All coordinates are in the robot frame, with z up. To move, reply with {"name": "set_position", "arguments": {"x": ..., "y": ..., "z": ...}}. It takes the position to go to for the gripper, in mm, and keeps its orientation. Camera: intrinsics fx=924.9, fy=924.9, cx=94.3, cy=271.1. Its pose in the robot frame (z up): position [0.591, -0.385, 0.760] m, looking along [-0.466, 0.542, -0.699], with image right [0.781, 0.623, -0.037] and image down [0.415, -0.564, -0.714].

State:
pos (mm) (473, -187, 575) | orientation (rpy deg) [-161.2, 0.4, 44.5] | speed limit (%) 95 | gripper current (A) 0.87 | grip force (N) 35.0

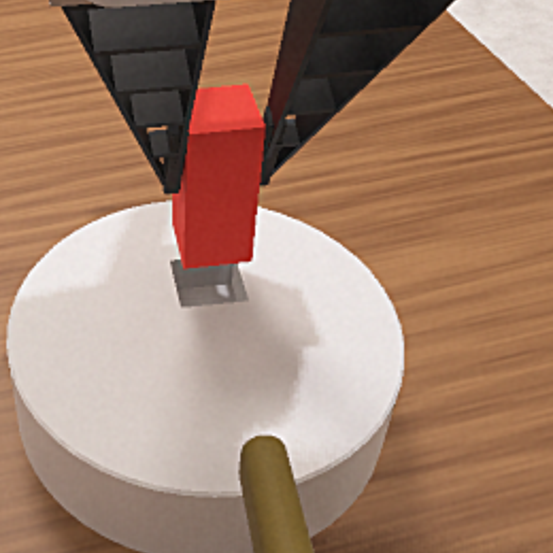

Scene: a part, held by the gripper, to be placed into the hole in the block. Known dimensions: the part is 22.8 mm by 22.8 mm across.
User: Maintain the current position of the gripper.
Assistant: {"name": "set_position", "arguments": {"x": 473, "y": -187, "z": 575}}
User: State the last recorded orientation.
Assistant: [-161.2, 0.4, 44.5]
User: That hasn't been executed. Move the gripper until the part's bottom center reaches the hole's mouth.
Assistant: {"name": "set_position", "arguments": {"x": 473, "y": -187, "z": 557}}
